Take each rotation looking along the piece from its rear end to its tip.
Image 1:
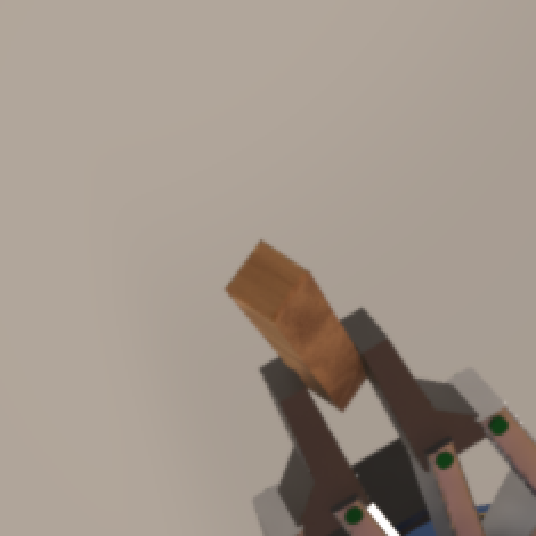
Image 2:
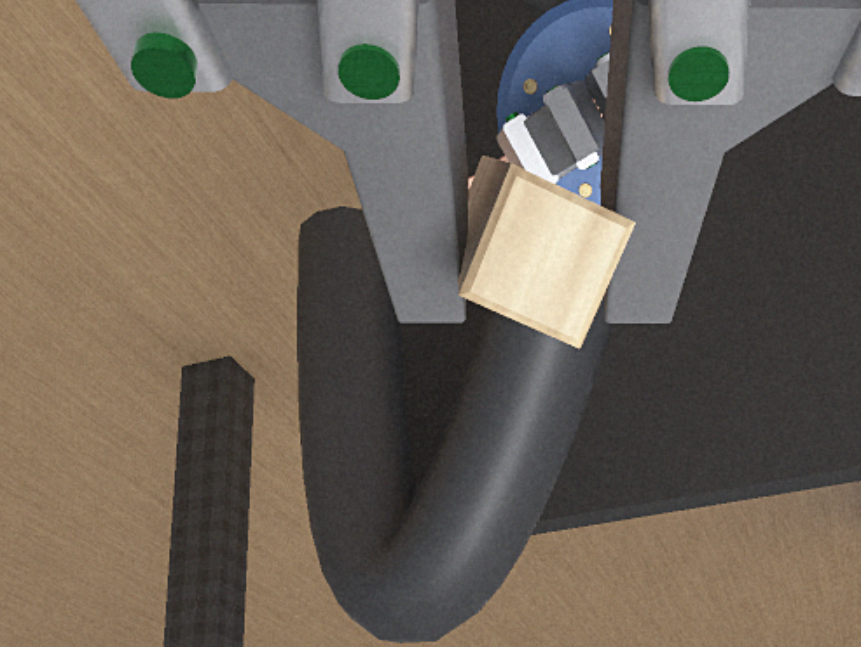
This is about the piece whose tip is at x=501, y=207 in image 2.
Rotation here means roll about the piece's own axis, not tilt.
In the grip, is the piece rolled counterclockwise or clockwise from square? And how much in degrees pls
Clockwise, 24°
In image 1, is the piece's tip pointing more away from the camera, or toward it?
Toward
